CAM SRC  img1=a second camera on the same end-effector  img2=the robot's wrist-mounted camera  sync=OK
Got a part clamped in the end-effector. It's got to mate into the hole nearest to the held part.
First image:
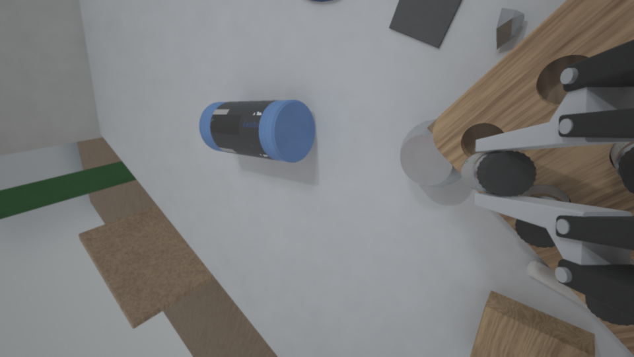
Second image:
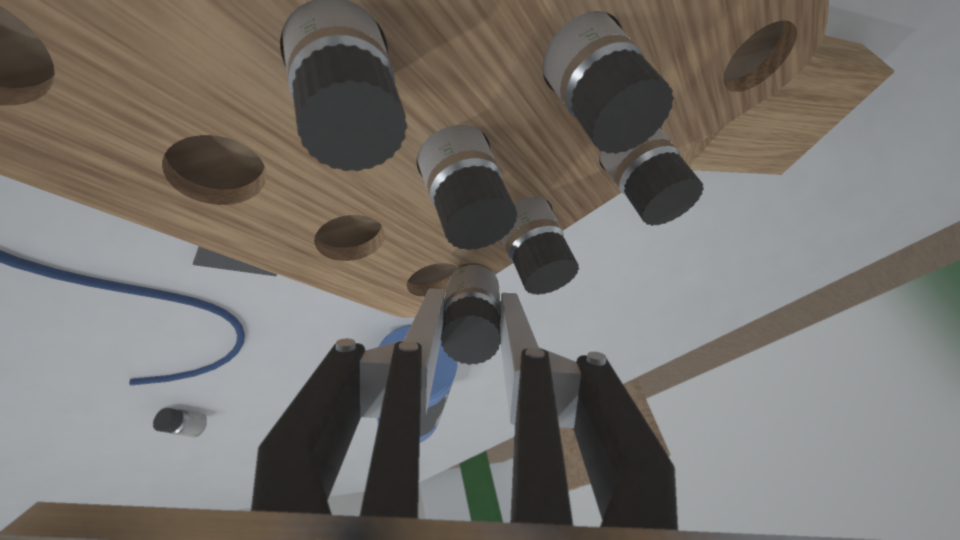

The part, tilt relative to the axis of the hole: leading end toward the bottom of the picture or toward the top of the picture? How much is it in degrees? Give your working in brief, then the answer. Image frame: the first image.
Leading end at [480, 171]
30 mm back along its center line: [502, 173]
If it were straight, that would be at [467, 193]
The difference has a component of 23.9 px toward the top of the picture
At about 1.97 px/mm, that's 23.9 / 1.97 = 12.1 mm
Its rear end leans asin(12.1 / 30) = 24° that way, so its leading end points toward the bottom of the picture
Answer: Down, 24°
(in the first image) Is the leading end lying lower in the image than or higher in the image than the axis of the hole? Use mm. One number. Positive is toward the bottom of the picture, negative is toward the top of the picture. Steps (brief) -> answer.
Leading end at [480, 171], hole at [483, 143]
Gap along the axis ≈ 4.7 mm
Pushed straight in, it lands at [481, 168]
Its miss has a component of 25.3 px toward the bottom of the picture
Scale that way ≈ 1.72 px/mm
Offset = 25.3 / 1.72 = 14.7 mm
Answer: 14.7
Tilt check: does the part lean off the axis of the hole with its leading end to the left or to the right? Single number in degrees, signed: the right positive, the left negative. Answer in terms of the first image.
-22
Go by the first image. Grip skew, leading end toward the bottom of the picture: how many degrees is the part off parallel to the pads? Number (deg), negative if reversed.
0
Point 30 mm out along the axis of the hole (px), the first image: [470, 160]
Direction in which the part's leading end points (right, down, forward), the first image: [0.20, -0.04, 0.98]
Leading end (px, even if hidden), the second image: [473, 283]
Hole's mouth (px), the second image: [434, 280]
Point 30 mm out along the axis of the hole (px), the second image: [454, 346]
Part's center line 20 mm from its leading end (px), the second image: [472, 310]
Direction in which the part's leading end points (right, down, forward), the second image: [0.01, -0.45, 0.89]
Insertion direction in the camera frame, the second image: [-0.30, -0.79, 0.54]
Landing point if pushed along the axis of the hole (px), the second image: [469, 274]
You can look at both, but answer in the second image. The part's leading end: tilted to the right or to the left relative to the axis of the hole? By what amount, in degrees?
Right, 12°
